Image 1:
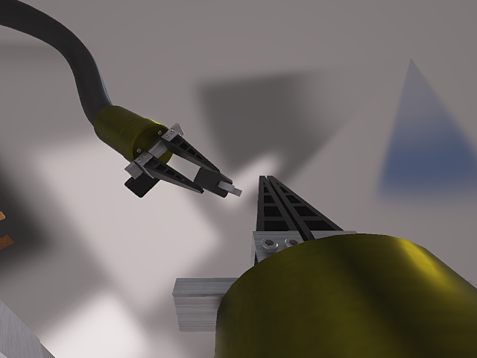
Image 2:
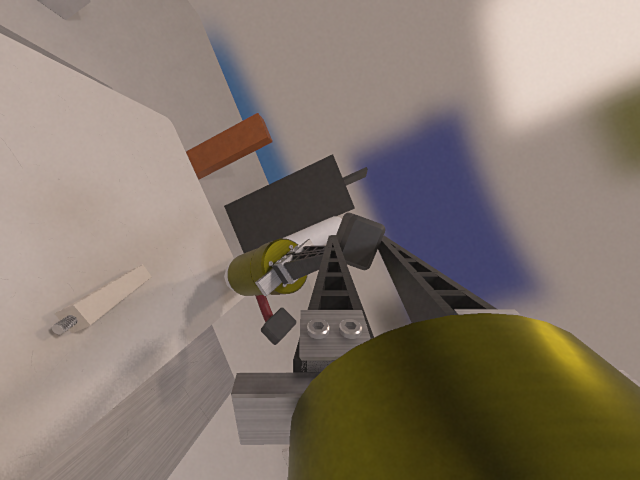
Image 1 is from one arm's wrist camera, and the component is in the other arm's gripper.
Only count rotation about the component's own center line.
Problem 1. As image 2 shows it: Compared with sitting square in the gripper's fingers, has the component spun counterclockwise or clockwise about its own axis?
clockwise
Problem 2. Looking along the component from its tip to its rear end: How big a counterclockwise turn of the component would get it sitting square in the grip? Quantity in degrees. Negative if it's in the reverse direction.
-20
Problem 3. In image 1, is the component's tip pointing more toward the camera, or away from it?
toward
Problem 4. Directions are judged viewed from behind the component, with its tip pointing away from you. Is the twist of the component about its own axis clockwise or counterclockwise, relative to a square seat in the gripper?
clockwise
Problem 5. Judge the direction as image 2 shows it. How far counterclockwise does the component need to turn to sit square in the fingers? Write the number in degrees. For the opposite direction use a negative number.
20
